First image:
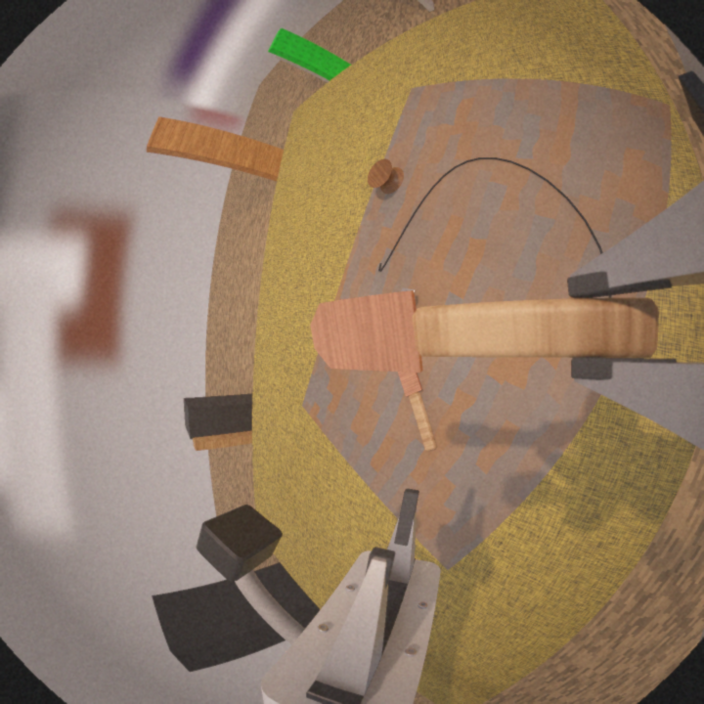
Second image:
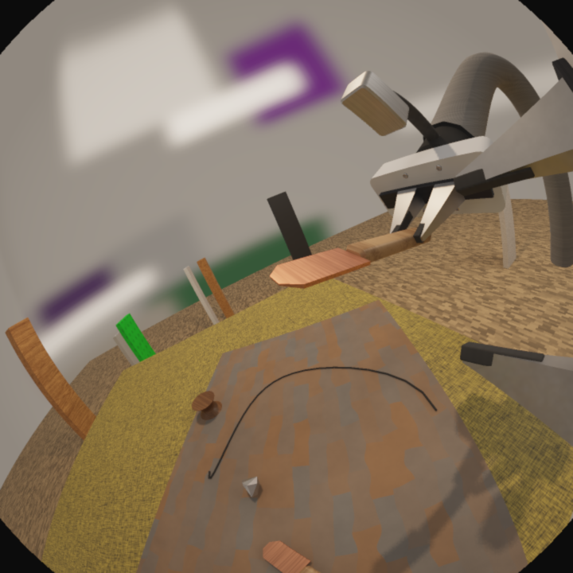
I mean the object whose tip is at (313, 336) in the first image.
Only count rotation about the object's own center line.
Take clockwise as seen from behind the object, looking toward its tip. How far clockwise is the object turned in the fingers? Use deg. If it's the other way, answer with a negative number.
-14.6

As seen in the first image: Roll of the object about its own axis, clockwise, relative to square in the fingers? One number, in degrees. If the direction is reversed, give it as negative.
-14.6
